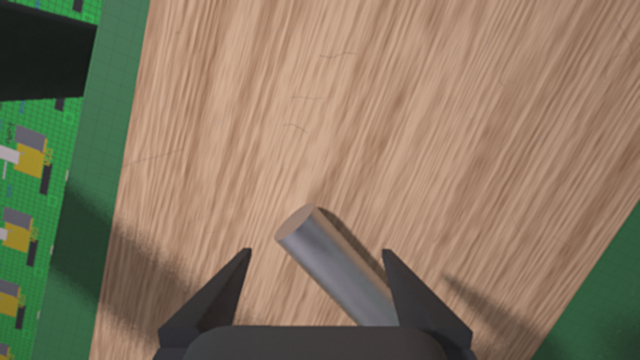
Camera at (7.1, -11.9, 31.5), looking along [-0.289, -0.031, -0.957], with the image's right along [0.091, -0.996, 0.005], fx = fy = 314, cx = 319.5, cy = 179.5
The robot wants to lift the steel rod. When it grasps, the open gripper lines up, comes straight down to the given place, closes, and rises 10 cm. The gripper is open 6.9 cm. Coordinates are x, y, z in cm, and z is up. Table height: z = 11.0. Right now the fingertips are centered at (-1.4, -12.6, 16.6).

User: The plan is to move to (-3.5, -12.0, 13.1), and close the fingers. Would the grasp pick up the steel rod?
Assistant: No.

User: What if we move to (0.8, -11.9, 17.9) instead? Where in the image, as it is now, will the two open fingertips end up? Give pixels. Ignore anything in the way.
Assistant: (232, 221) and (378, 222)

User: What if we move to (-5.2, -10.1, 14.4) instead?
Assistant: (217, 283) and (326, 283)
